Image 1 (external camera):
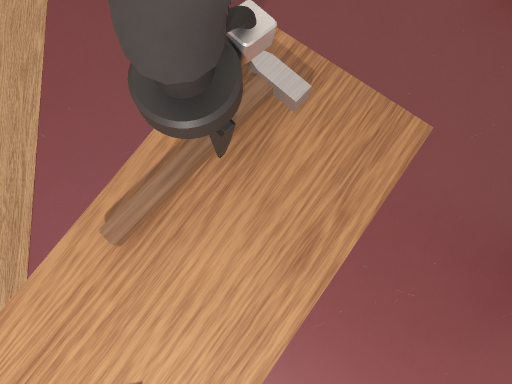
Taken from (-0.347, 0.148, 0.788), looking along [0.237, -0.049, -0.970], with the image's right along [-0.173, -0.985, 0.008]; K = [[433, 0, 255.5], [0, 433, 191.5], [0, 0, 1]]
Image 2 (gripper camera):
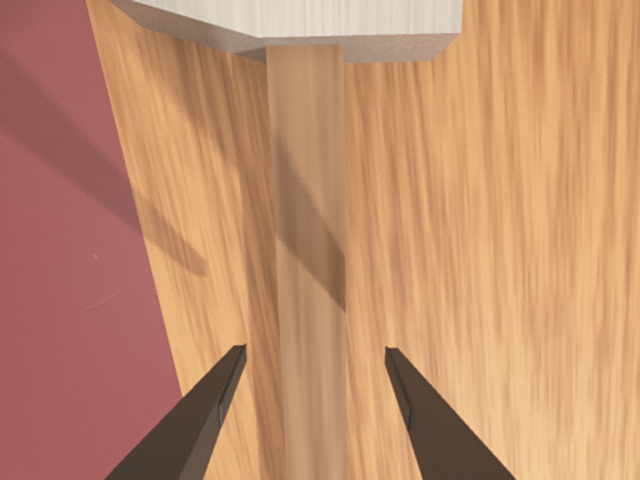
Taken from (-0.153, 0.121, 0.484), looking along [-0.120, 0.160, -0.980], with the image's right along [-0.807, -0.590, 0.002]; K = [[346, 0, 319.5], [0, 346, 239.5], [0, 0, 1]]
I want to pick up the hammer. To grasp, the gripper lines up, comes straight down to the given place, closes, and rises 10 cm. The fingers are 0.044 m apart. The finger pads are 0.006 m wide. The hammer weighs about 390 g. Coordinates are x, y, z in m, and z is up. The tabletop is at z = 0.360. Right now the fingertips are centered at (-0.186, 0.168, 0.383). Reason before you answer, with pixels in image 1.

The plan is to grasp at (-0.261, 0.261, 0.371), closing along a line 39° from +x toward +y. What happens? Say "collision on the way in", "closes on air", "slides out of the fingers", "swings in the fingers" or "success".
Open fingertips: (106, 216) and (138, 245)
Their height above the table: 0.011 m
Way in: clear.
The fingers overlap it by 0.007 m from their tips.
Width at the pads: 0.021 m
Once gripped, the pads press on it head-on.
Weight: about 390 g
Center of mass: (264, 87), 0.206 m horizontally from the middle of where it's gripped
That's more twist than the pads can resist.
Answer: swings in the fingers
